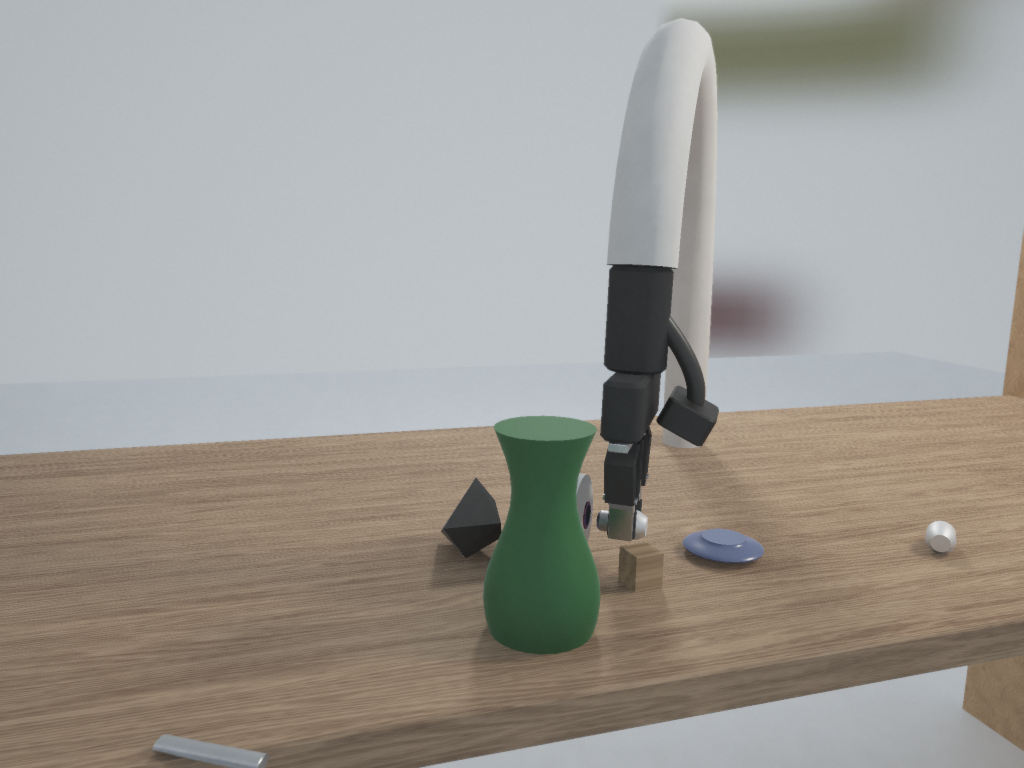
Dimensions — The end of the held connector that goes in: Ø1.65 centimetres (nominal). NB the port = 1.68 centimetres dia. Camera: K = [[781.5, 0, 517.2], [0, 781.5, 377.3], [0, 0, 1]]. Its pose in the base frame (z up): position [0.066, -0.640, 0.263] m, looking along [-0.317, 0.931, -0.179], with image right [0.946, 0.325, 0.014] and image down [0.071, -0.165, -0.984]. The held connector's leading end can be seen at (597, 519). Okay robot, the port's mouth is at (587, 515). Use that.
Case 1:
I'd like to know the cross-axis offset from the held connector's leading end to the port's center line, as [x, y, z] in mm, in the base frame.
[0.0, 0.0, 2.8]
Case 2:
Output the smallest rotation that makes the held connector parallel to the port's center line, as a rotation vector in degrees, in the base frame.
[0, -1, -2]
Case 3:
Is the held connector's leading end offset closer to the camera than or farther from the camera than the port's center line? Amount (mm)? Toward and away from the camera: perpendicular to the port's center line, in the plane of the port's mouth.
Unclear from this view: somewhere between 8.0 mm closer and 8.0 mm farther. I'd look again from closer, or from another side.
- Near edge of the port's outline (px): (585, 514)
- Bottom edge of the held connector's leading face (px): (596, 527)
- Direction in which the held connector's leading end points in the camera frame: [-0.96, -0.09, 0.28]
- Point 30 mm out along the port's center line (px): (624, 519)
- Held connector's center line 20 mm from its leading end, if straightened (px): (622, 523)
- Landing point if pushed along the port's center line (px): (587, 518)
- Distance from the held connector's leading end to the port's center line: 2.8 mm
